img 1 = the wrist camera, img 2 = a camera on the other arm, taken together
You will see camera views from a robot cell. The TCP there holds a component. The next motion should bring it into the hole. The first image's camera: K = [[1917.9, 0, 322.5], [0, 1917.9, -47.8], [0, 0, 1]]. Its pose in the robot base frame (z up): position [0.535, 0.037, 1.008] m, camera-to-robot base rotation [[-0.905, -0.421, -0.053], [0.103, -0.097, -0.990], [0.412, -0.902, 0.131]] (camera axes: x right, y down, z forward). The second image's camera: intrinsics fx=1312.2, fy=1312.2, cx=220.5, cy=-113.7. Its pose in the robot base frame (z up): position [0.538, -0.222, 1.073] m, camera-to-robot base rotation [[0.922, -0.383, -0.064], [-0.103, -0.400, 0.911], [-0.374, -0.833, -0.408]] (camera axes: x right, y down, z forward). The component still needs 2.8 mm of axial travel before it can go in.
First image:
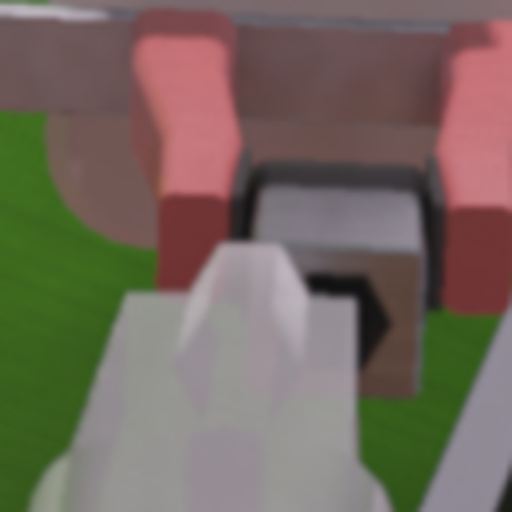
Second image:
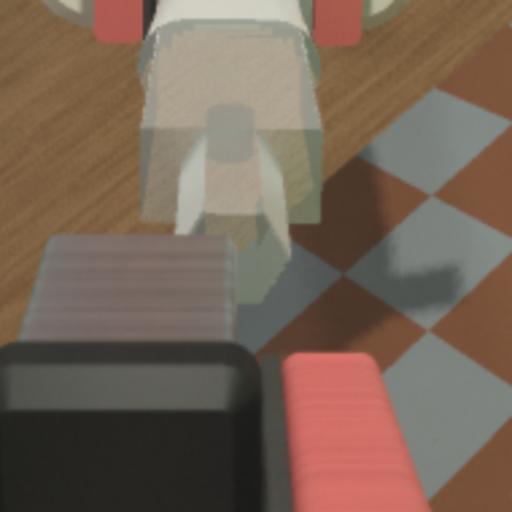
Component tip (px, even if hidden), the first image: x=249, y=291
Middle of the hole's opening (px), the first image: x=335, y=322
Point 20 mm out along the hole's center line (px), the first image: x=334, y=407
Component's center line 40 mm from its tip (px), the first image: x=221, y=468
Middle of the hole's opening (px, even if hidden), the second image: x=141, y=312
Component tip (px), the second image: x=232, y=259
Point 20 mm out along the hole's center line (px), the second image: x=153, y=214
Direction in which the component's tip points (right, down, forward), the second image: [0.00, 0.19, -0.98]
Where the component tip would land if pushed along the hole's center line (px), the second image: x=232, y=274
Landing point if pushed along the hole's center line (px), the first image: x=251, y=281
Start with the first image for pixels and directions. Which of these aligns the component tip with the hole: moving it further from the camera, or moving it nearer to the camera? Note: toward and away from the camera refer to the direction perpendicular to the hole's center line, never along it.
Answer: Further
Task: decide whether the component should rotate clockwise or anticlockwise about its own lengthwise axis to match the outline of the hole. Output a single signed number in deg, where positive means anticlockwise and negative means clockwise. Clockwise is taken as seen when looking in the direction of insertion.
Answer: -1
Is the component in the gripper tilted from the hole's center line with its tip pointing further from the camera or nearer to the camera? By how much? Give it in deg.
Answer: Further, 1°
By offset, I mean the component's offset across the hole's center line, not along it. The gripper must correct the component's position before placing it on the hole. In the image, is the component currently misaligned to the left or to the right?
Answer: To the left
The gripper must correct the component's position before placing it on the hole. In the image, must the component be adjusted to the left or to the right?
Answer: To the right
